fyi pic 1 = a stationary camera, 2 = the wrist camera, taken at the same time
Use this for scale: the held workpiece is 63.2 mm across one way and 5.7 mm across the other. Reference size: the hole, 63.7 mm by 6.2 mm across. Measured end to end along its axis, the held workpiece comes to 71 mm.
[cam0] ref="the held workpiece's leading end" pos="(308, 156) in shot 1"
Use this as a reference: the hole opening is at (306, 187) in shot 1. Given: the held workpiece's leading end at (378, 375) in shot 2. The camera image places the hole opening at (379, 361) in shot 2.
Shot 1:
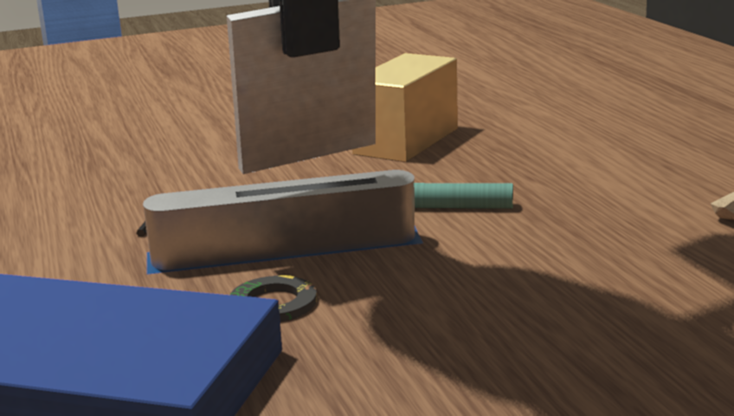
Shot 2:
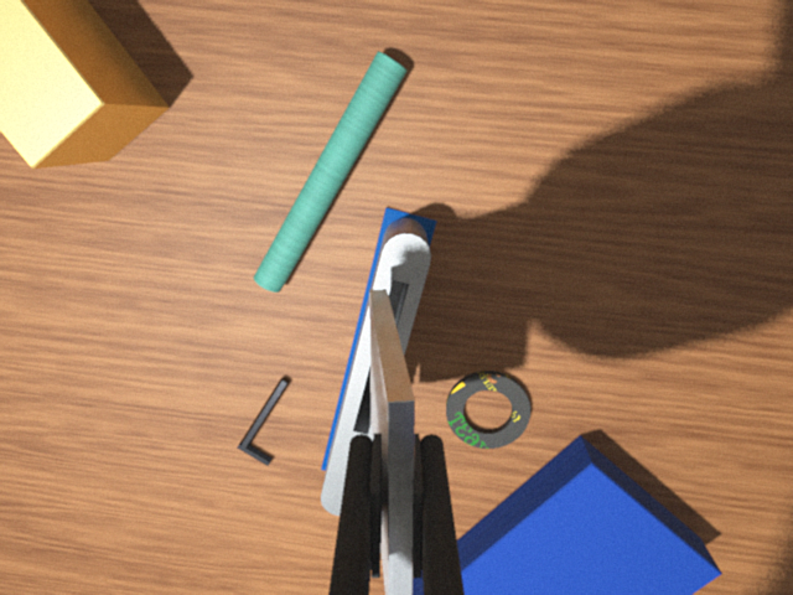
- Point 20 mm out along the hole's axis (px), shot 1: (304, 146)
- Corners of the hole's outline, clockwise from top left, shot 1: (235, 191), (375, 177), (377, 183), (236, 197)
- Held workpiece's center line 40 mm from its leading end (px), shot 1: (305, 74)
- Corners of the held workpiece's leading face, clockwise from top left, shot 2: (369, 289), (386, 288), (387, 452), (371, 453)
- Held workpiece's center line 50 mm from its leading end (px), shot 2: (392, 465)
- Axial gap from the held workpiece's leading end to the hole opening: 15.0 mm
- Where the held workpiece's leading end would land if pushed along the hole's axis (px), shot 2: (379, 357)
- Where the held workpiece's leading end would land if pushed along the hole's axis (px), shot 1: (310, 186)
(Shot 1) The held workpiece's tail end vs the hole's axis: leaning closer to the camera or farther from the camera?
Closer
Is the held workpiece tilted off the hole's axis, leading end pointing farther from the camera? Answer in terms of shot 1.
Yes
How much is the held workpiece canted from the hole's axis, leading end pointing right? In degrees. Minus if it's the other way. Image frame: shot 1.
-0.9
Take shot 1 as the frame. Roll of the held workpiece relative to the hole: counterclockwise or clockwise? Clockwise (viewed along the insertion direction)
Counterclockwise
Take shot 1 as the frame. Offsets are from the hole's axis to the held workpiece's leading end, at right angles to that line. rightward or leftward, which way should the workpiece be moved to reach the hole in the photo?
leftward
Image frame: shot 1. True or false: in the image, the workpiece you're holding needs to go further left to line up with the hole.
True
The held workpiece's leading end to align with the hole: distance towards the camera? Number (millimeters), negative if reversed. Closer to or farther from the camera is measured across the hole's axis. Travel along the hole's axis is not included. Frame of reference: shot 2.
-1.6
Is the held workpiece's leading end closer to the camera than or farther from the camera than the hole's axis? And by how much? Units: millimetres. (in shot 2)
Closer, 1.6 mm
